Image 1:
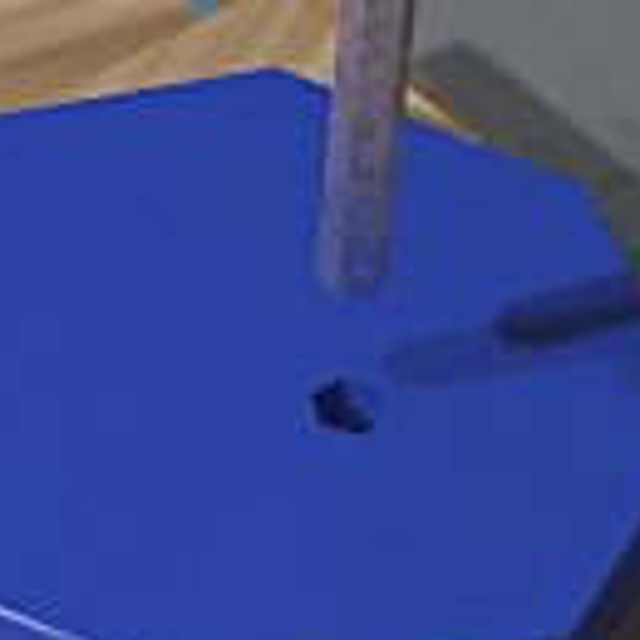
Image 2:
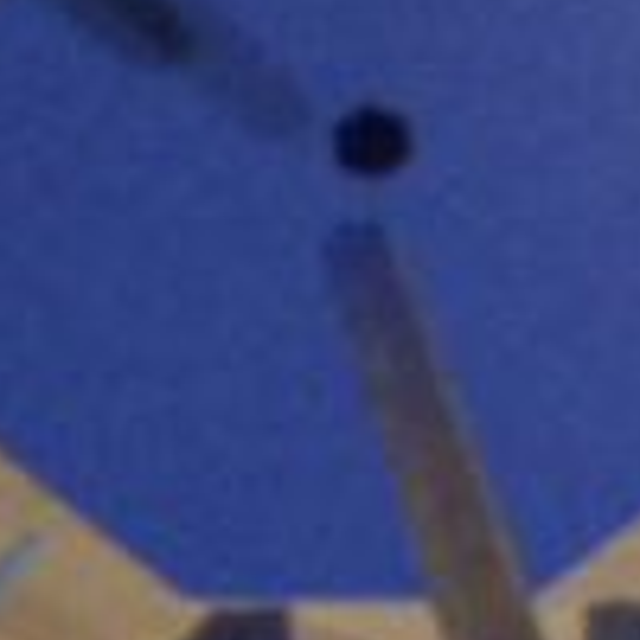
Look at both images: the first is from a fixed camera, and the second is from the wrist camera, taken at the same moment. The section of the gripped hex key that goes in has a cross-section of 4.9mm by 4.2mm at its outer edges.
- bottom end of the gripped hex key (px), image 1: (351, 276)
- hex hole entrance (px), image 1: (351, 406)
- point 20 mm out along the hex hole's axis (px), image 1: (388, 176)
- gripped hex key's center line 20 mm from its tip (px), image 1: (372, 64)
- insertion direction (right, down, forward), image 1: [-0.04, 0.56, 0.83]
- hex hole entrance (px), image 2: (371, 143)
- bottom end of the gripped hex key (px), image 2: (359, 248)
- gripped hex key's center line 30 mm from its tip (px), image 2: (462, 551)
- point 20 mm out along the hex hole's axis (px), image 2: (384, 312)
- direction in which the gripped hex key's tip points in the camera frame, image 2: [-0.18, -0.39, 0.90]
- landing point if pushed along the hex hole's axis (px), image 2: (354, 168)
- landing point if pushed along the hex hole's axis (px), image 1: (333, 388)
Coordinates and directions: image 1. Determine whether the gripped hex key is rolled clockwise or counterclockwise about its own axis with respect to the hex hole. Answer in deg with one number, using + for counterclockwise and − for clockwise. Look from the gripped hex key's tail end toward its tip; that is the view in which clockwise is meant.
24
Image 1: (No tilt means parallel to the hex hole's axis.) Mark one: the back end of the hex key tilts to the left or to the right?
left
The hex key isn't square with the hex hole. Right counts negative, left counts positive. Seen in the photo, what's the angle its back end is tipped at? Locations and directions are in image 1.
2°
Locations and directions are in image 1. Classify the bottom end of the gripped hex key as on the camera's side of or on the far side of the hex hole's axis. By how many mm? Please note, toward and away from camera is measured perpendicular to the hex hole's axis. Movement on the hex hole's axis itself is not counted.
far side, 1.5 mm
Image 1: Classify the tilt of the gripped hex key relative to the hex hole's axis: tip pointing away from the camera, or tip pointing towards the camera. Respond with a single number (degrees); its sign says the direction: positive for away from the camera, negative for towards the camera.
8
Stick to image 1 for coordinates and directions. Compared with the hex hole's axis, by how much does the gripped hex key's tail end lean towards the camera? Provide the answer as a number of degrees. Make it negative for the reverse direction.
8
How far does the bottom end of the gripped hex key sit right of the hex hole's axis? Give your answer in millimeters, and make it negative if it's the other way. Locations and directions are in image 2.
-1.2
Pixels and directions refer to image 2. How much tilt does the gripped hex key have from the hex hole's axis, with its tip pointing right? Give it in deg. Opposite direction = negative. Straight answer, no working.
-8
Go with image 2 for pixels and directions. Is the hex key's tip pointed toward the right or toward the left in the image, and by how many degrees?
Toward the left, 8°
